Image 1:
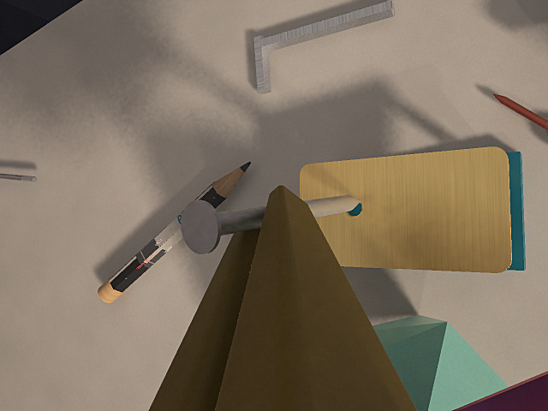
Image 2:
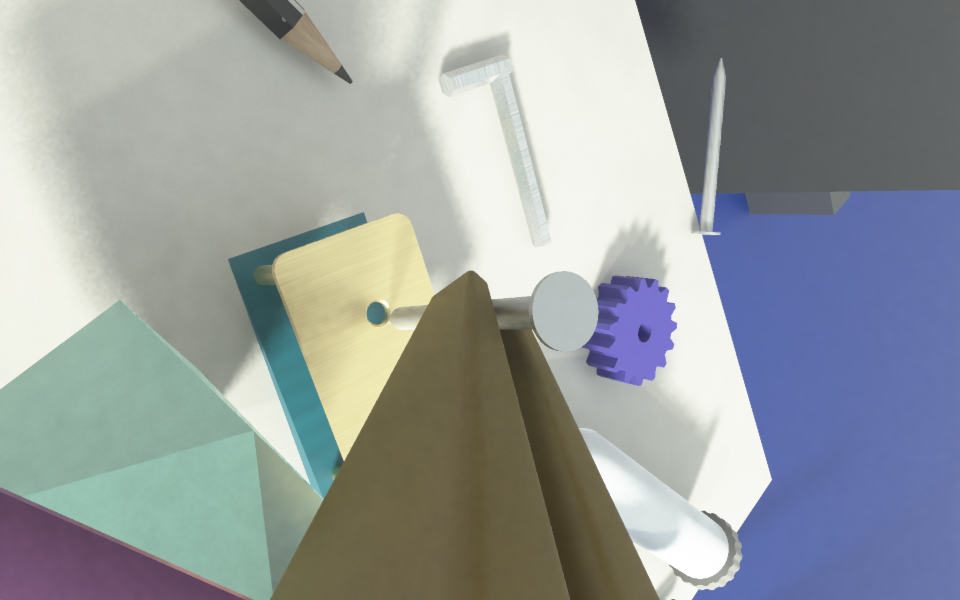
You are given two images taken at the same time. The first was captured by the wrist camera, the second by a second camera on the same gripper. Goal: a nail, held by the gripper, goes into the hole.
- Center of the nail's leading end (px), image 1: x=359, y=201
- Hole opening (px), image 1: x=353, y=207
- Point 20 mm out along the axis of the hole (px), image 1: x=328, y=206
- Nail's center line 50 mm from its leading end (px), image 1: x=268, y=216
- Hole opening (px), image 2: x=378, y=313
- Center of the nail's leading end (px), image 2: x=389, y=318
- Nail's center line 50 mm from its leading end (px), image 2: x=487, y=314
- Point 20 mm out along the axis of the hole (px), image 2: x=420, y=316
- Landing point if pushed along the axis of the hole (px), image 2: x=389, y=318
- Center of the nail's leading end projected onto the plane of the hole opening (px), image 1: x=359, y=201
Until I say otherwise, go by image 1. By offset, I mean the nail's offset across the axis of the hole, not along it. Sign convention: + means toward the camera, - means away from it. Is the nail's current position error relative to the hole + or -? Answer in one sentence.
The error is +.
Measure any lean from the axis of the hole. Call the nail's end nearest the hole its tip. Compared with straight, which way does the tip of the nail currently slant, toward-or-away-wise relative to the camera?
Toward the camera
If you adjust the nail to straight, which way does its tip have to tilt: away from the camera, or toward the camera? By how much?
Away from the camera, 5 degrees
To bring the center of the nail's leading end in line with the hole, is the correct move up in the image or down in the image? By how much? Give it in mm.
Down, 2.6 mm
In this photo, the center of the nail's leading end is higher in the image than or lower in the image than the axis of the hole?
Higher
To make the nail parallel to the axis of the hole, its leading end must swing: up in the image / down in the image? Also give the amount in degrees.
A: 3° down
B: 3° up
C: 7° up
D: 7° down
D
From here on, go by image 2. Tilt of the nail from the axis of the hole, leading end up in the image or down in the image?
Down
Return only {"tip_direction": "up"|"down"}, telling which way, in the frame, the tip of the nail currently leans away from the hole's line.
{"tip_direction": "down"}
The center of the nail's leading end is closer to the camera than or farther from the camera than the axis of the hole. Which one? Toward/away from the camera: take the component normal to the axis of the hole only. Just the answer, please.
Farther
